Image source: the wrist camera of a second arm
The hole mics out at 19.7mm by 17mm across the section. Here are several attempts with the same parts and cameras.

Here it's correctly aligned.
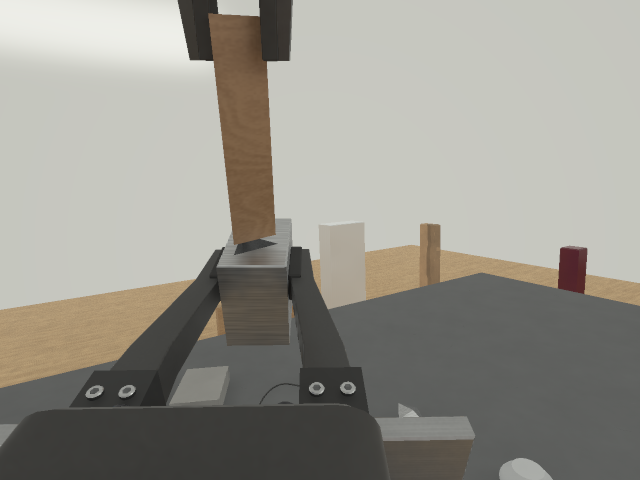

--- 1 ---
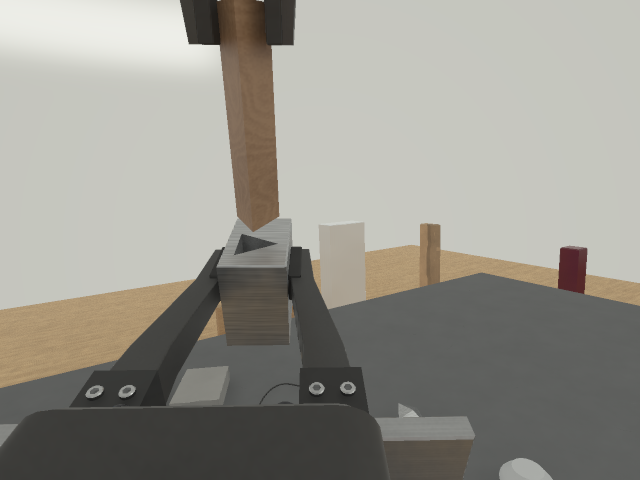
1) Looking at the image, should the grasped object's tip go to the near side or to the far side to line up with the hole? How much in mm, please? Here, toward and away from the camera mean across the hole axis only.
Near side, 3 mm

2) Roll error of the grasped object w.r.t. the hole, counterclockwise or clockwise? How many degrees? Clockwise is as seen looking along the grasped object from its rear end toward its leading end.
Counterclockwise, 30°

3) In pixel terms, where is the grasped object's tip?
[256, 221]

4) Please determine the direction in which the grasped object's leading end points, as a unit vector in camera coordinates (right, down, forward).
[-0.01, 0.89, 0.46]
